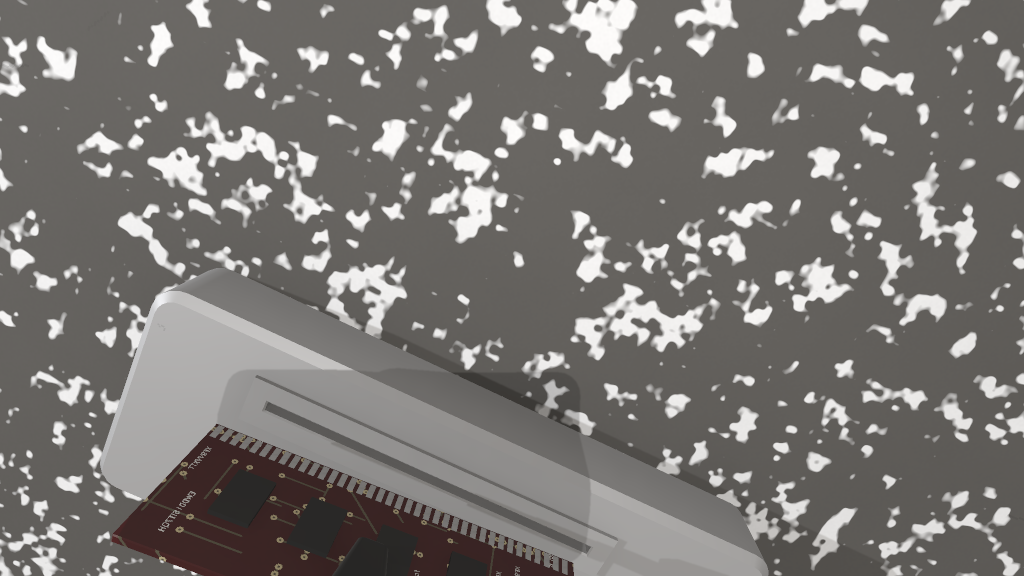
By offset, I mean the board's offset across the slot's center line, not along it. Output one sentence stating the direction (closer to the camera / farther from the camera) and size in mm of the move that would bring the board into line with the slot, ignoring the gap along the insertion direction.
Move it 0.8 mm farther from the camera.
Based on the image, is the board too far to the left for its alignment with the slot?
Yes
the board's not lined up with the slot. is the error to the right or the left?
to the left
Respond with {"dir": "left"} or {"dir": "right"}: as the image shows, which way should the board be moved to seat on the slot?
{"dir": "right"}
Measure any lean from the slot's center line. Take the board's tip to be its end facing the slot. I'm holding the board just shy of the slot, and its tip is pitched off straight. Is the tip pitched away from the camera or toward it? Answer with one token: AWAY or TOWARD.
TOWARD
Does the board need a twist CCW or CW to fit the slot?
It needs a 3° twist CW.
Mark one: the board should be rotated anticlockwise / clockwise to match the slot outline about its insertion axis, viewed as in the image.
clockwise
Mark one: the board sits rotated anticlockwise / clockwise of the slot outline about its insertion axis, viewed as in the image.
anticlockwise
